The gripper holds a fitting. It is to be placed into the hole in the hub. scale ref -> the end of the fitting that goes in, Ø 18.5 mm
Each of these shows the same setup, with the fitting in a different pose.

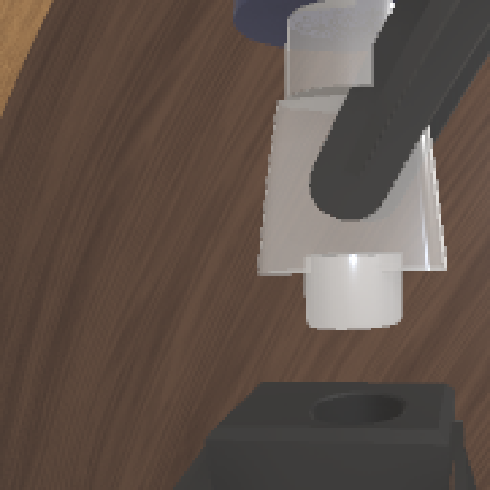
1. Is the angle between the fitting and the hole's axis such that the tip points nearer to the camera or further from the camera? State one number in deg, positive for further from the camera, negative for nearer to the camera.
-3
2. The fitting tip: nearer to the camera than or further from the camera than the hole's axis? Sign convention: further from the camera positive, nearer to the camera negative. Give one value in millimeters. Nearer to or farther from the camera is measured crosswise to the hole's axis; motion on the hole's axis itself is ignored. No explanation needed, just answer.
-7.5
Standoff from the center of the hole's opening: 20.0 mm

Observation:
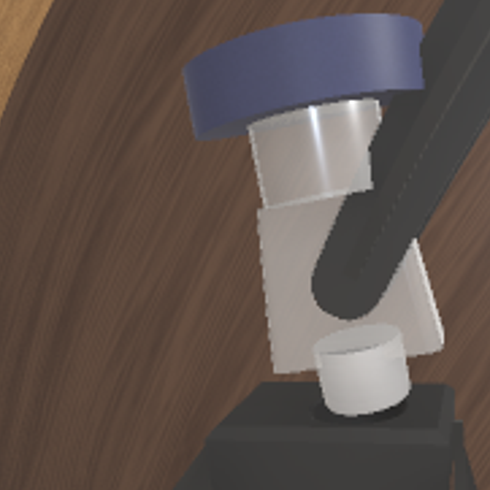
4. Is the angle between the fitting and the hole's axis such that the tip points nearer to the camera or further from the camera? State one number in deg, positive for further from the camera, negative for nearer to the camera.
4
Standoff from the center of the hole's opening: 2.2 mm
